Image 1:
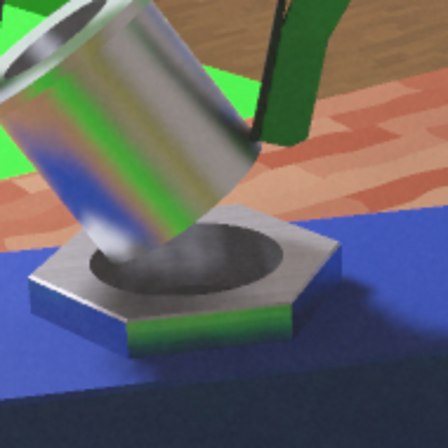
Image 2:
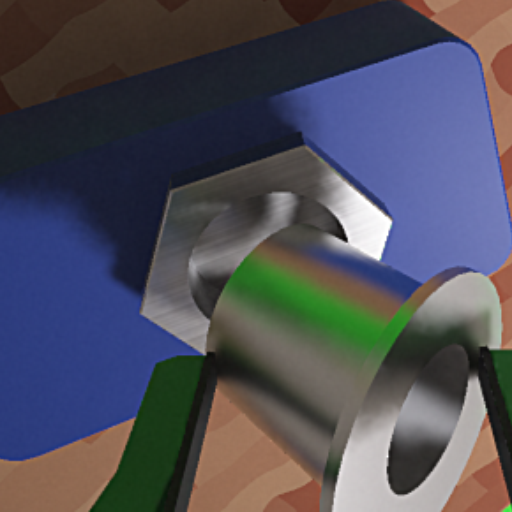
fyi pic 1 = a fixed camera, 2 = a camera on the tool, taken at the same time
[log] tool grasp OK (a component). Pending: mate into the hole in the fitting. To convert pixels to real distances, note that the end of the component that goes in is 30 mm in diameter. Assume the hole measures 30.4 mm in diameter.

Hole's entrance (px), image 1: (186, 258)
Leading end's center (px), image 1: (184, 199)
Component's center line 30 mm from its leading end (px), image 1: (65, 49)
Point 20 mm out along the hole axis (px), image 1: (179, 137)
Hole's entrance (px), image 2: (271, 266)
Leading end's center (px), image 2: (277, 308)
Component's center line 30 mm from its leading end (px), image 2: (417, 407)
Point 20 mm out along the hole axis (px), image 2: (286, 345)
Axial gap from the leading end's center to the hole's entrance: 8.9 mm
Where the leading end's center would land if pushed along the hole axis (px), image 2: (271, 276)
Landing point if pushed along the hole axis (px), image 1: (187, 252)
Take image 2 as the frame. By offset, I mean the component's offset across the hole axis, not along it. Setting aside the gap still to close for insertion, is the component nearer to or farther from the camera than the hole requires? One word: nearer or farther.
farther
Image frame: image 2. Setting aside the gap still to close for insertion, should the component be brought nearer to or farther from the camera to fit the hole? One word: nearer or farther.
nearer
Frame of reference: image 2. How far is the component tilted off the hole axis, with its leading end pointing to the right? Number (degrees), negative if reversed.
-34
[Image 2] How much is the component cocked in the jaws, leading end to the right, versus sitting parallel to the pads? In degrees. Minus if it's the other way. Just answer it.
-47
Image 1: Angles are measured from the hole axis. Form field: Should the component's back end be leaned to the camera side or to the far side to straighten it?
The back end should be leaned 4° to the camera side.
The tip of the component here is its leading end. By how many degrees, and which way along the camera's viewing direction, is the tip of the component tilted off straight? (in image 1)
4° toward the camera
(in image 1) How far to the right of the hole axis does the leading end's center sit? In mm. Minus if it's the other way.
0.2
